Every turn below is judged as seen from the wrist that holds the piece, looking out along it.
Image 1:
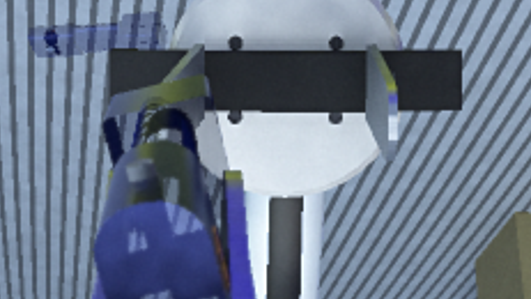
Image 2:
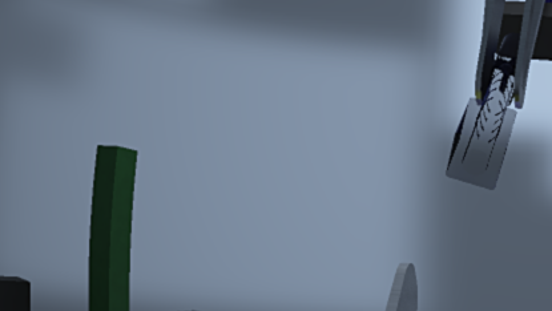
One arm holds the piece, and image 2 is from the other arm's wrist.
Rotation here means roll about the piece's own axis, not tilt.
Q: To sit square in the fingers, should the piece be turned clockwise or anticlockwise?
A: clockwise

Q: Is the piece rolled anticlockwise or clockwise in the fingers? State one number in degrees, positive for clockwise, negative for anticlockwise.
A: -15
